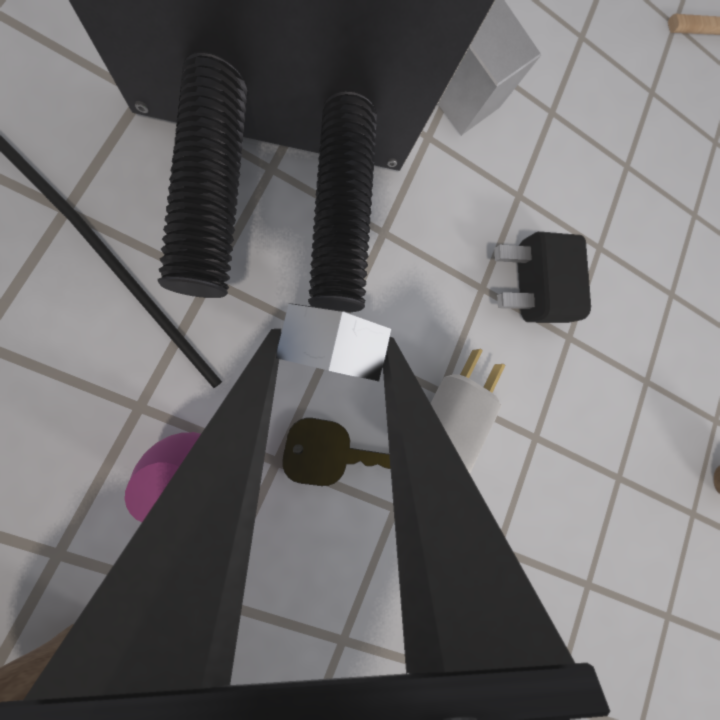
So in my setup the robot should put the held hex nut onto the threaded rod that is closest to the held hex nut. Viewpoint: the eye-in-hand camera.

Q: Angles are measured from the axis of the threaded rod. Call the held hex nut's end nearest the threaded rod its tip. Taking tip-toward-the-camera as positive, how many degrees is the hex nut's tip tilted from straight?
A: 3 degrees

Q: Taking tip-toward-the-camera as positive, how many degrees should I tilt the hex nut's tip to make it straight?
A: -3 degrees

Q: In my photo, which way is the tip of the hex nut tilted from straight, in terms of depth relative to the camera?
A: Toward the camera

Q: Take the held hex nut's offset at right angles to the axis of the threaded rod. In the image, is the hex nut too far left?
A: No

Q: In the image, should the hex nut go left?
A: Yes

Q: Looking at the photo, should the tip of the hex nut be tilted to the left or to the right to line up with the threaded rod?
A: To the left.
